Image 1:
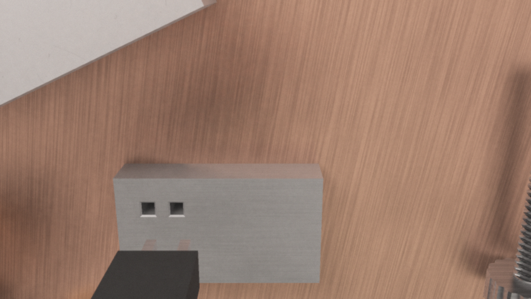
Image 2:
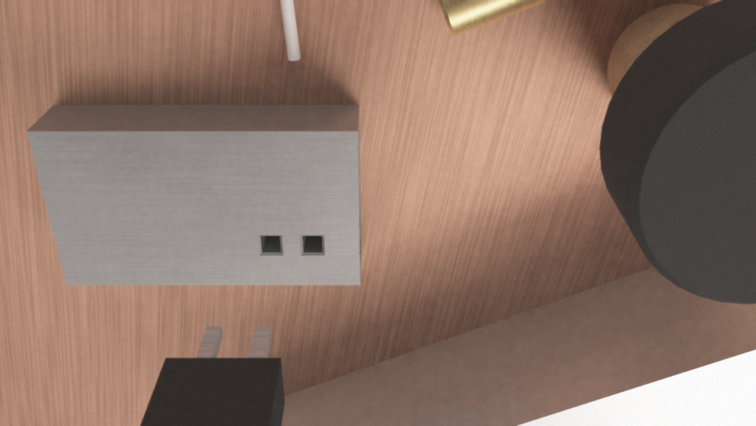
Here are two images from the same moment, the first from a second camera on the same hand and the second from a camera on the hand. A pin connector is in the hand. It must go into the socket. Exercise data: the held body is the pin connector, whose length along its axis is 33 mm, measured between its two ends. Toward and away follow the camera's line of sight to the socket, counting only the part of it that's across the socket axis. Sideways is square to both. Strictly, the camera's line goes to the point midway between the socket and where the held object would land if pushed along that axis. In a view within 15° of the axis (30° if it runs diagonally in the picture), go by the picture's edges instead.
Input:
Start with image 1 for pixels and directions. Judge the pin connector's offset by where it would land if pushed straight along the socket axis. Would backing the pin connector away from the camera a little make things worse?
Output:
No
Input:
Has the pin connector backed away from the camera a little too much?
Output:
No
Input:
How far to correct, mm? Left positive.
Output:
5 mm
